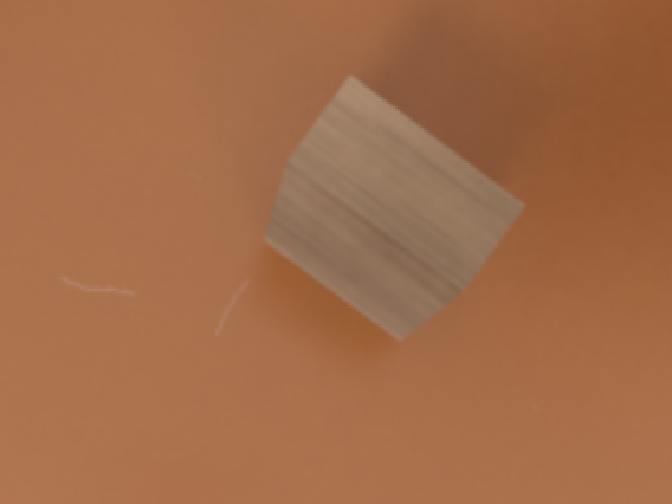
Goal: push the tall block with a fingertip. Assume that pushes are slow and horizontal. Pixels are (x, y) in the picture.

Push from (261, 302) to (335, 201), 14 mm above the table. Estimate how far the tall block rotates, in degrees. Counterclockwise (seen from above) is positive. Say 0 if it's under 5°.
-24
